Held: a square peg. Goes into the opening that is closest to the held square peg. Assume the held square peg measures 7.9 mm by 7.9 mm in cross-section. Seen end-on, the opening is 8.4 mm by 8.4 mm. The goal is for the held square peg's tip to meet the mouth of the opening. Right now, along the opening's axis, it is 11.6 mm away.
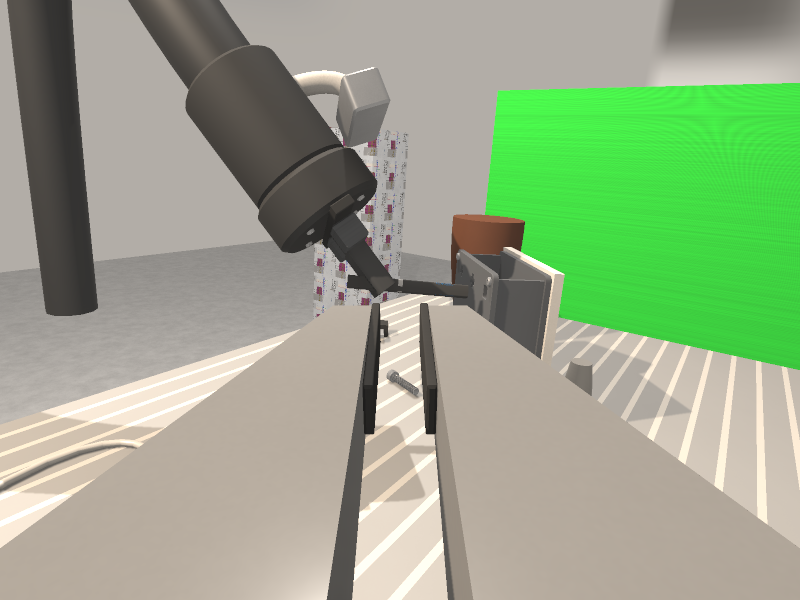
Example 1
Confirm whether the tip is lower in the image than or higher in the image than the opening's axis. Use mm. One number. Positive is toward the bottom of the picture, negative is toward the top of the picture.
0.3

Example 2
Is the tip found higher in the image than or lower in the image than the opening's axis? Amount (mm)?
Lower, 0.3 mm

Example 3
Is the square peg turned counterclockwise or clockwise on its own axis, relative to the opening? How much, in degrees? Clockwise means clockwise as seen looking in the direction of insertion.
Unclear from this view: somewhere between 9° clockwise and 30° counterclockwise. I'd look again from closer, or from another side.

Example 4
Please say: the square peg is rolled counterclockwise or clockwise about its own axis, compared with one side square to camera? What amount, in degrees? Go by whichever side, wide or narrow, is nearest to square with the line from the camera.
Unclear from this view: somewhere between 6° clockwise and 32° counterclockwise. I'd look again from closer, or from another side.

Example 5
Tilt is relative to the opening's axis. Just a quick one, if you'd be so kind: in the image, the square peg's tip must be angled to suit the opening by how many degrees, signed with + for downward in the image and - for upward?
-3°

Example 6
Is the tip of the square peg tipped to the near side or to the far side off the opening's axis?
Near side

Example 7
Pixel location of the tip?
(467, 291)

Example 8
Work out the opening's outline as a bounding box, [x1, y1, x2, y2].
[482, 284, 487, 299]

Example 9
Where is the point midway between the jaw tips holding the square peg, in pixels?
(384, 290)

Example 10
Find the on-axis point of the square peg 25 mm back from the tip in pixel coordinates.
(429, 288)

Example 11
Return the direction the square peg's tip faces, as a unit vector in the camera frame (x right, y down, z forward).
[0.99, 0.09, 0.05]

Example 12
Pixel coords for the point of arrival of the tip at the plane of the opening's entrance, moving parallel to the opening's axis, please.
(484, 292)
